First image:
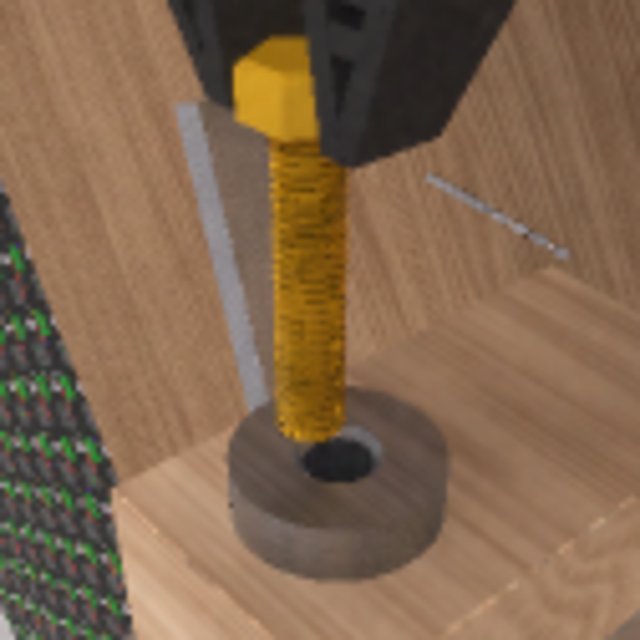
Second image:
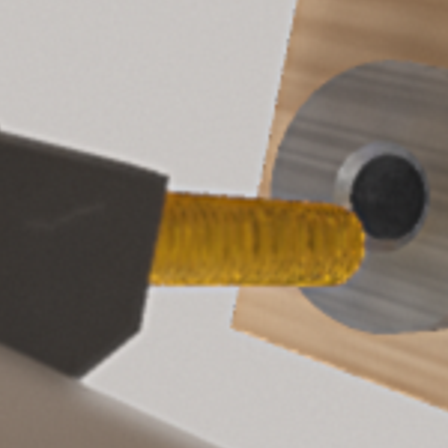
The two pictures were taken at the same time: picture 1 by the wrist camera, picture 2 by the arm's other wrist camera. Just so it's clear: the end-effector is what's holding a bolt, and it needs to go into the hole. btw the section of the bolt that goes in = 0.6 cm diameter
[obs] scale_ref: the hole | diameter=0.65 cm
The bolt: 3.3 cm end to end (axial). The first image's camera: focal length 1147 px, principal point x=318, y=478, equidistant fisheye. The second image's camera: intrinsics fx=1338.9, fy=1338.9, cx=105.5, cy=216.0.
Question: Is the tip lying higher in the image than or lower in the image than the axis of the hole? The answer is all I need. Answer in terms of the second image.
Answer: Lower
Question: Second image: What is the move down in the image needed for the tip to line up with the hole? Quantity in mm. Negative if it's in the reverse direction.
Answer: -3
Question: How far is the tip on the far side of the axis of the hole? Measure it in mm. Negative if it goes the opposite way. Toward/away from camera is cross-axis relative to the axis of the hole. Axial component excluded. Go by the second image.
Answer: 1
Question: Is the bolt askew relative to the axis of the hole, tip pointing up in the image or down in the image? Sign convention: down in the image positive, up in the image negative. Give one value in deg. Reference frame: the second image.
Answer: 2
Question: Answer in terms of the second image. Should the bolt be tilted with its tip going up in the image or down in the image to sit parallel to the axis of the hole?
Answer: Up
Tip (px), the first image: x=310, y=423
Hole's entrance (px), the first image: x=338, y=452
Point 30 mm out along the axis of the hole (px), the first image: x=342, y=149
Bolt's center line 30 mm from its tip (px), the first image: x=309, y=90
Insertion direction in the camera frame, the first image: [0.00, 0.75, 0.66]
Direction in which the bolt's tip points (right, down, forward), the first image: [0.00, 0.77, 0.64]
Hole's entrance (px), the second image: x=380, y=197
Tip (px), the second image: x=332, y=244
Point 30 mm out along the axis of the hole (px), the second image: x=98, y=186
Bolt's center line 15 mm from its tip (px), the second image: x=193, y=239
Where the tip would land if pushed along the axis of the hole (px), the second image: x=373, y=244
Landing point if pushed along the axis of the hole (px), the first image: x=310, y=471
